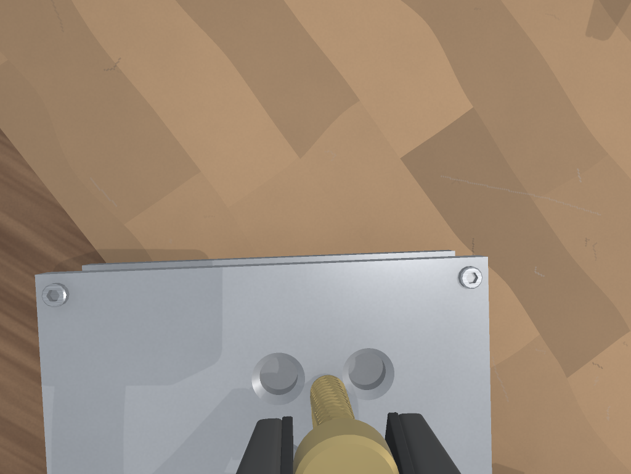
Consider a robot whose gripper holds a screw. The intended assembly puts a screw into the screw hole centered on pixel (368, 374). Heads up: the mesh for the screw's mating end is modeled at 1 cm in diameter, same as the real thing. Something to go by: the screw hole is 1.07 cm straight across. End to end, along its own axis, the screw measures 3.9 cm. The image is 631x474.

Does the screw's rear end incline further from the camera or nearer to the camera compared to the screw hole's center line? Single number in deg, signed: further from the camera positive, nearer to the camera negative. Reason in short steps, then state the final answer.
Tip at [327, 391]
30 mm back along its center line: [341, 458]
If it were straight, that would be at [339, 457]
The difference has a component of 1.4 px further from the camera
At about 4.96 px/mm, that's 1.4 / 4.96 = 0.3 mm
Its rear end leans asin(0.3 / 30) = 1° that way, so its tip points nearer to the camera
Answer: 1
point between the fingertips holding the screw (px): [339, 427]
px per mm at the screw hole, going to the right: 3.6
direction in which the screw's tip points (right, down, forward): [-0.06, -0.04, 1.00]
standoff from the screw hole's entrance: 2.3 mm
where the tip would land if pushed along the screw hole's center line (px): [327, 388]
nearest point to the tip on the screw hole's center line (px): [369, 377]
